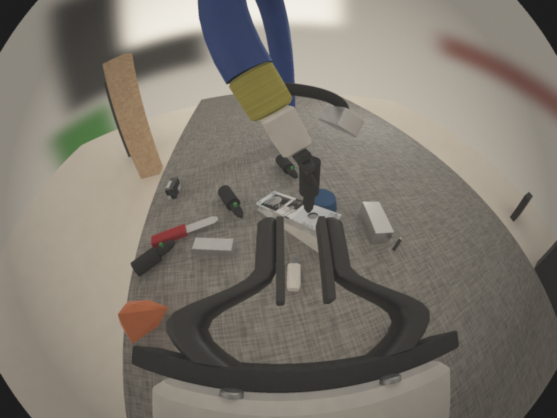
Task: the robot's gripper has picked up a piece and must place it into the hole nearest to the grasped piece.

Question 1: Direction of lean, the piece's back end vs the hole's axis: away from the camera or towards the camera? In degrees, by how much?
towards, 7 degrees
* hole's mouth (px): (312, 215)
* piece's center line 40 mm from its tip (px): (309, 188)
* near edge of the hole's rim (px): (313, 219)
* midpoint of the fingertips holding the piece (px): (309, 179)
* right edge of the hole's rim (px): (318, 215)
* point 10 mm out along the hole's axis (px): (312, 210)
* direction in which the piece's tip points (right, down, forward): [0.07, 0.73, 0.68]
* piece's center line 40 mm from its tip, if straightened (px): (305, 186)
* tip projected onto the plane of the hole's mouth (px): (308, 215)
